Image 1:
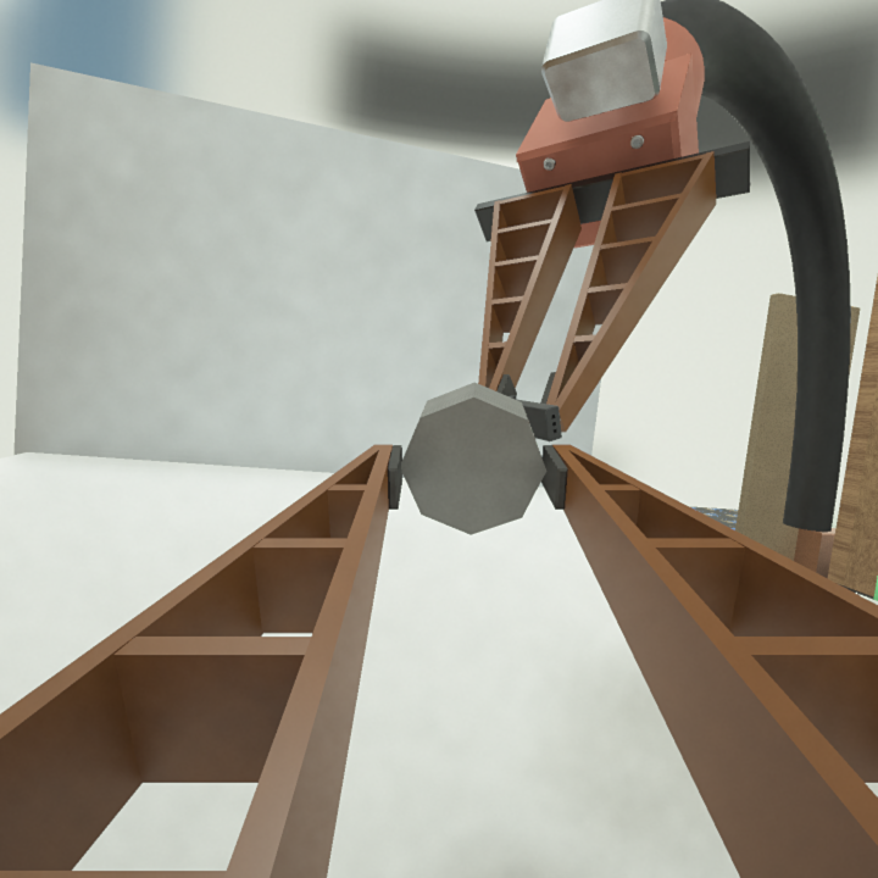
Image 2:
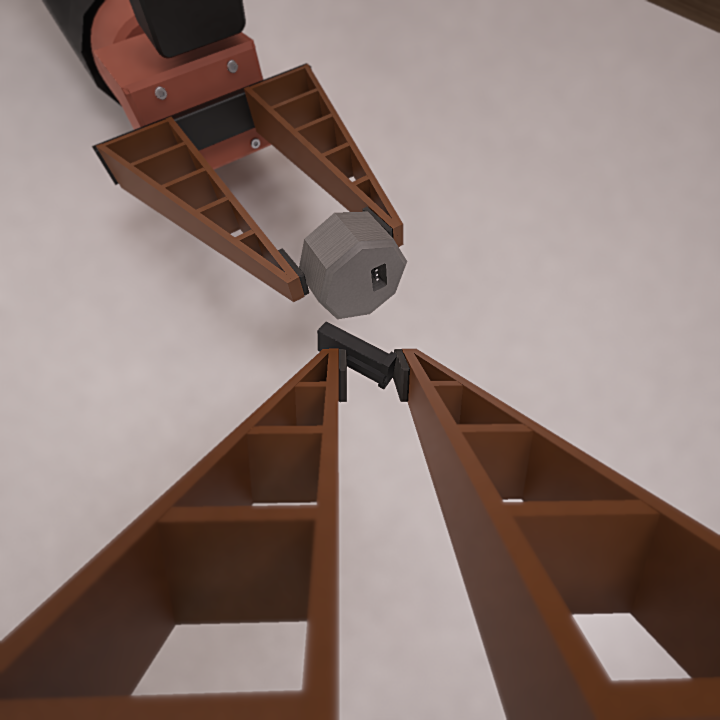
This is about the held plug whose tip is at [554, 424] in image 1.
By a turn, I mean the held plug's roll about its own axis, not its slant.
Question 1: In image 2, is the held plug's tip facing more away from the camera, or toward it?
away
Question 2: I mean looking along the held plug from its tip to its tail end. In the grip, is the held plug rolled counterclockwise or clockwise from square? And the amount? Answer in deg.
counterclockwise, 3°
